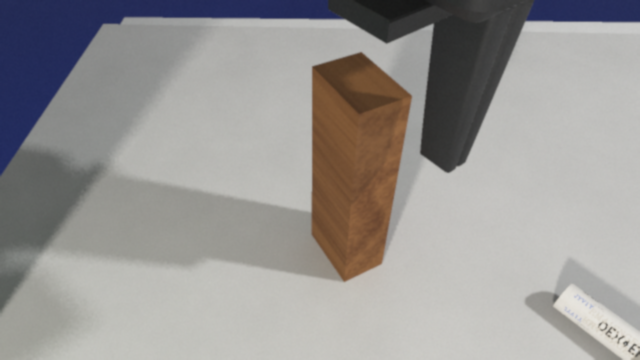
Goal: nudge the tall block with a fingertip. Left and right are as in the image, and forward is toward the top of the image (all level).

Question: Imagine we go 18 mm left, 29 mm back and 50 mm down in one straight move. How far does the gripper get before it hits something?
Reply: All the way
